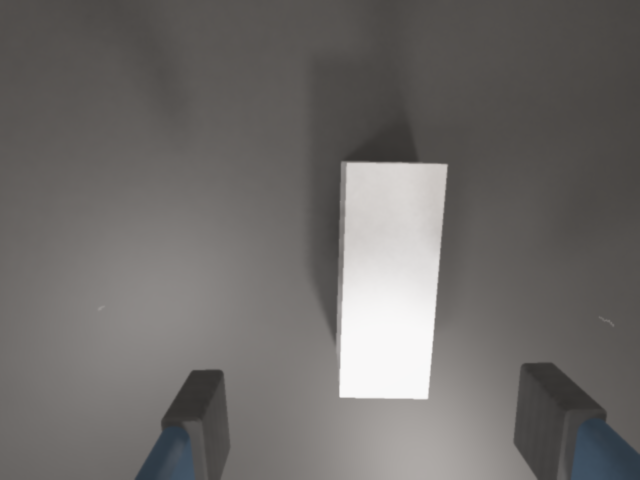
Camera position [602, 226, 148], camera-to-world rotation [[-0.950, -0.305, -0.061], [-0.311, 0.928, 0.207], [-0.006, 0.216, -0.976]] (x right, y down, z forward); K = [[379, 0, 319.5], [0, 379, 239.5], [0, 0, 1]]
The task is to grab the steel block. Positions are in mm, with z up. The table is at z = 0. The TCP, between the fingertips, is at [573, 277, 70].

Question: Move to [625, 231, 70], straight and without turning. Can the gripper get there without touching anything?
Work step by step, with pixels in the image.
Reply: Path of the gripper's tip: [371, 407] to [205, 141]
Height above the table: 70 mm to 70 mm
Nothing is in the way.
Answer: Yes

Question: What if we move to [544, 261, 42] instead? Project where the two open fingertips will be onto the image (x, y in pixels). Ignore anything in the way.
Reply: [354, 329] and [578, 324]

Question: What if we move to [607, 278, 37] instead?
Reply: [148, 315] and [363, 310]
